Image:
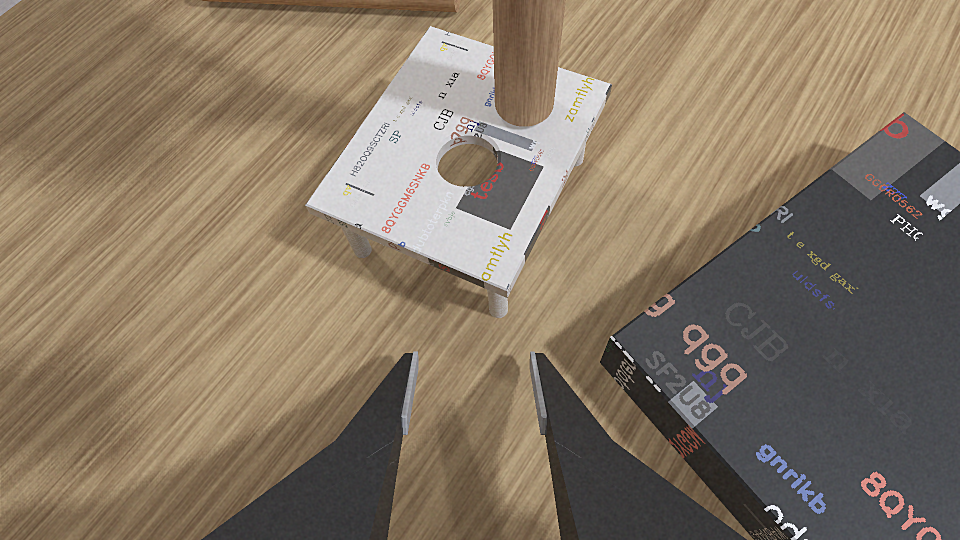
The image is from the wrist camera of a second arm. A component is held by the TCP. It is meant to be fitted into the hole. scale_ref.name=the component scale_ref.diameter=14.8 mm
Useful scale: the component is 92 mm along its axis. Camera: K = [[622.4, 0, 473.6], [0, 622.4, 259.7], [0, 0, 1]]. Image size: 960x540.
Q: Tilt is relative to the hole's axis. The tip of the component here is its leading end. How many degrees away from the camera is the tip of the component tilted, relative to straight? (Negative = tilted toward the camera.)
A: 2°
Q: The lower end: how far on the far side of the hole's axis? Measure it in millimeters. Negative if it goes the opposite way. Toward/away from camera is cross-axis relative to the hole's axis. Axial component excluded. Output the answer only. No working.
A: 15
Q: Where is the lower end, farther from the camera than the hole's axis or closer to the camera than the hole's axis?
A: farther
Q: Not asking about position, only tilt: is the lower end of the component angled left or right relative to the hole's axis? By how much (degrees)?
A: left, 1°
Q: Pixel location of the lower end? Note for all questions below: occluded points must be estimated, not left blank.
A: (524, 102)
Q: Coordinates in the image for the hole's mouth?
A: (466, 158)
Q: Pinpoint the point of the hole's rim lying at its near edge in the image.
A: (467, 184)
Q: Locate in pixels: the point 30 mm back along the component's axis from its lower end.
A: (528, 9)
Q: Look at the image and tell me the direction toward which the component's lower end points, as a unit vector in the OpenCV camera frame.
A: [0.04, 0.41, 0.91]
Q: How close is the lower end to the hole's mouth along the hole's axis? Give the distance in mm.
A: 2 mm
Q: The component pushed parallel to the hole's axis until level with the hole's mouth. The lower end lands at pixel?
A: (524, 107)
